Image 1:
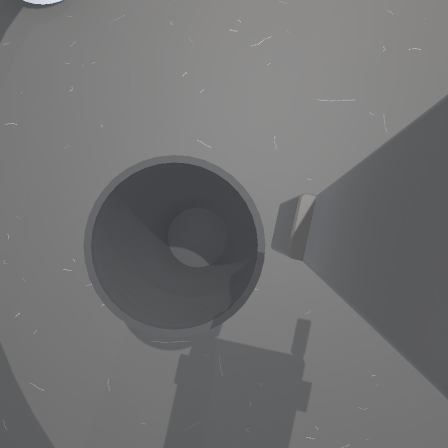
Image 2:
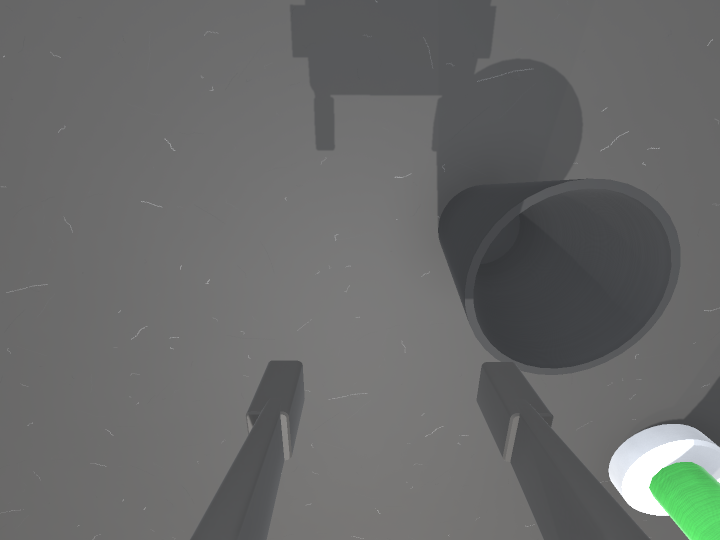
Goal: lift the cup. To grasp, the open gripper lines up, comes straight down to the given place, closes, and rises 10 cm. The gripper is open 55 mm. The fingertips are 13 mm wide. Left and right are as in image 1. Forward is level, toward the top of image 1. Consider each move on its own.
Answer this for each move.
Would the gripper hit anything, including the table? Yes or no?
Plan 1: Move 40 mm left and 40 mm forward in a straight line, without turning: No
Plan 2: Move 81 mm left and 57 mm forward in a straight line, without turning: No
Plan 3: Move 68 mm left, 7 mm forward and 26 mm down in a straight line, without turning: No
